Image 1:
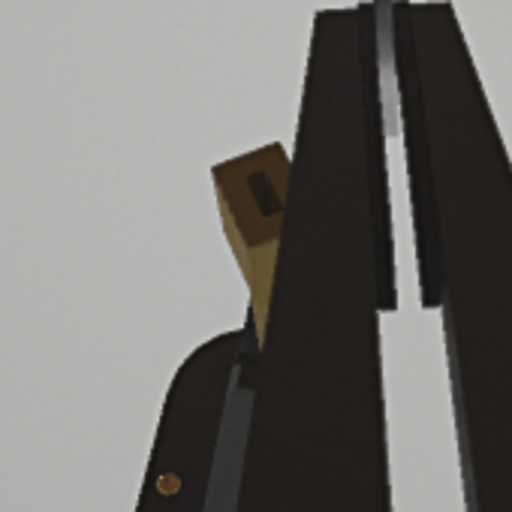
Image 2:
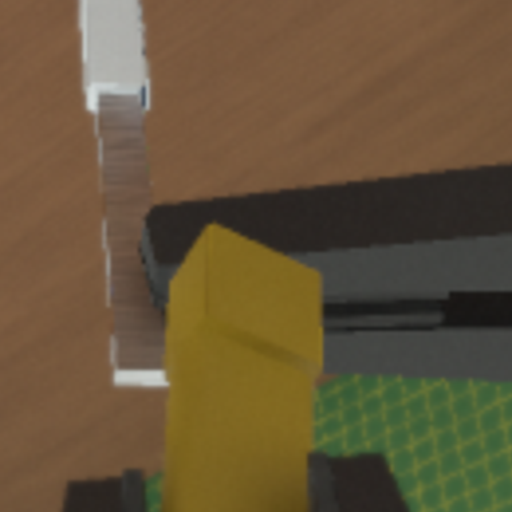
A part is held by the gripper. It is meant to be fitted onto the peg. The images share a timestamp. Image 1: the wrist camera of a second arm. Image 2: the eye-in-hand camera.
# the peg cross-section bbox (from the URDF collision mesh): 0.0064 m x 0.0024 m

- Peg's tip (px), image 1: (389, 119)
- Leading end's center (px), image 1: (264, 192)
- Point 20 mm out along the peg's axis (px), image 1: (394, 213)
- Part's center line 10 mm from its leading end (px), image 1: (270, 233)
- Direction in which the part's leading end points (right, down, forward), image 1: [0.00, -0.65, -0.76]
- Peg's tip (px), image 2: (142, 377)
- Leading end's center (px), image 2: (244, 278)
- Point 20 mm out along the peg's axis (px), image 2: (153, 504)
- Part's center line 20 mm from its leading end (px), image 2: (241, 400)
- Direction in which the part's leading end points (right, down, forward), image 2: [0.02, -0.72, 0.69]
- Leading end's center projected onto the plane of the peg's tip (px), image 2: (243, 270)
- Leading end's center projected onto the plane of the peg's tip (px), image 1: (263, 185)
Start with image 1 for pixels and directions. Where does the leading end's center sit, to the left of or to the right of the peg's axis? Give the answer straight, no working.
Left
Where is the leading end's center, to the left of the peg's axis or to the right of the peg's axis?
Left
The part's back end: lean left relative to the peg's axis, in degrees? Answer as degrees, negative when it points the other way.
1
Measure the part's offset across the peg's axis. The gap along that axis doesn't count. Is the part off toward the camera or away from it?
toward
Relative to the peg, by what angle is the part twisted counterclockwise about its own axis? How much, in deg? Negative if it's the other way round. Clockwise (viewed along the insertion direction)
-21
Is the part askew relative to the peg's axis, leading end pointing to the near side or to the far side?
Near side
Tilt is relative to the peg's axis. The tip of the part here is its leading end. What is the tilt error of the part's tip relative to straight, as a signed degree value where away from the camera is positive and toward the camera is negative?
-7°
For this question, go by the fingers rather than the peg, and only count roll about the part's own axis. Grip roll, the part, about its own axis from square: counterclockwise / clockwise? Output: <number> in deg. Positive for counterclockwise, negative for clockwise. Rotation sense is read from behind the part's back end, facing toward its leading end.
-32
